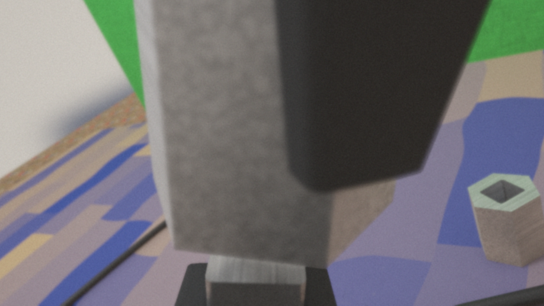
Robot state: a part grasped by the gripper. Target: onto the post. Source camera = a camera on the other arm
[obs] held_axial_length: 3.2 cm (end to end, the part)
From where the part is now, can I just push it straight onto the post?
Not yet. Roll the part 22° clockwise, as seen from its tail end. Move the part 1.3 mm left and 2.1 mm away from the camera. Then guide it straight on.

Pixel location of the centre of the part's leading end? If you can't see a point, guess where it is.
[268, 191]

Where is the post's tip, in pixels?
[257, 249]

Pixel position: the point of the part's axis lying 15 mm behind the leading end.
[271, 70]

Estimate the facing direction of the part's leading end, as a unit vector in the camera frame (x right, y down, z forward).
[-0.02, 0.90, 0.44]

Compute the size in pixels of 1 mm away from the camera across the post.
4.7

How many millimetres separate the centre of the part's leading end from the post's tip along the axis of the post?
10.7 mm

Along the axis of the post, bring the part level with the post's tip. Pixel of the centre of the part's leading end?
[266, 260]

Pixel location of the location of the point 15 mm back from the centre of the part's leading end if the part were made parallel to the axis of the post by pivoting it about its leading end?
[271, 70]
